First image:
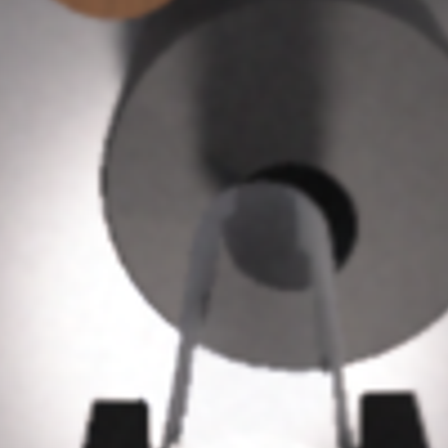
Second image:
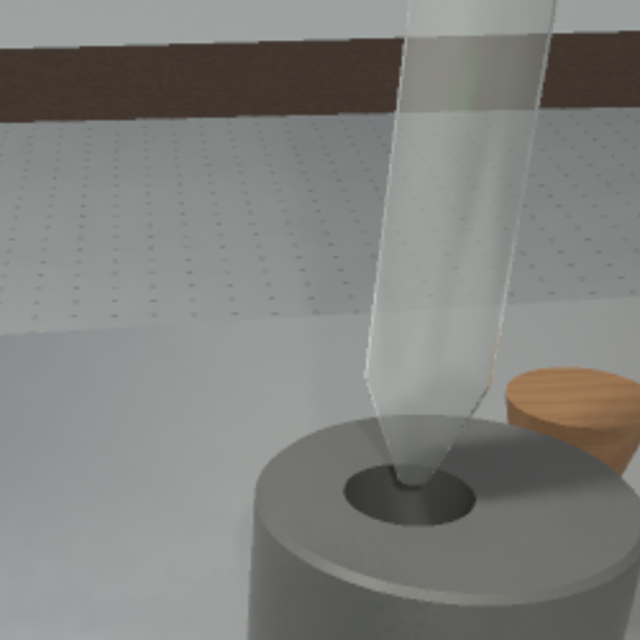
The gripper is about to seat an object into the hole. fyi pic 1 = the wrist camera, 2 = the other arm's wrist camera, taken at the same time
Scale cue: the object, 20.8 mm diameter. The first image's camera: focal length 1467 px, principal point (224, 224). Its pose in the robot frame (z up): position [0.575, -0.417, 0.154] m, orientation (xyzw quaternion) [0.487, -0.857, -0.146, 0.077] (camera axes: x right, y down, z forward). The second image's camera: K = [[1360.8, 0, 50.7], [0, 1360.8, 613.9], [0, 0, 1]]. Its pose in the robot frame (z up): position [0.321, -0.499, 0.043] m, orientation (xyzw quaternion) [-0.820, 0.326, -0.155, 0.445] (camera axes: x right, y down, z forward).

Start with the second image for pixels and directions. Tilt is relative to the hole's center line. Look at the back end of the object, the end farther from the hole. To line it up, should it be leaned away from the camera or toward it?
Toward it

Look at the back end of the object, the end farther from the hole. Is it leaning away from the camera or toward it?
Away

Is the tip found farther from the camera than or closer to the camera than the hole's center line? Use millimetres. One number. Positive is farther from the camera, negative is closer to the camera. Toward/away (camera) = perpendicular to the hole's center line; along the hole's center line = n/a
5

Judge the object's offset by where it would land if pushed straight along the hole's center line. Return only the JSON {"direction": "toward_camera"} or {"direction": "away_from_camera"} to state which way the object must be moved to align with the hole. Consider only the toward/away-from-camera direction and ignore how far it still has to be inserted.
{"direction": "toward_camera"}

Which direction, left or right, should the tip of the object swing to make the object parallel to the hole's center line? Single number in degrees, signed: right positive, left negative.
0.9
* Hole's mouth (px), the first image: (290, 227)
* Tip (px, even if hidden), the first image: (262, 212)
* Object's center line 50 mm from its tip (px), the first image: (259, 323)
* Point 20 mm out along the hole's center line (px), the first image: (294, 271)
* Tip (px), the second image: (412, 479)
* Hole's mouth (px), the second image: (409, 494)
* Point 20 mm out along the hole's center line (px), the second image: (422, 387)
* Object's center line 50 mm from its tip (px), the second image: (454, 192)
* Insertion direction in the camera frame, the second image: [0.04, 0.83, 0.56]
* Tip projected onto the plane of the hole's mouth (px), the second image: (412, 480)
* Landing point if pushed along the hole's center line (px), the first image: (262, 211)
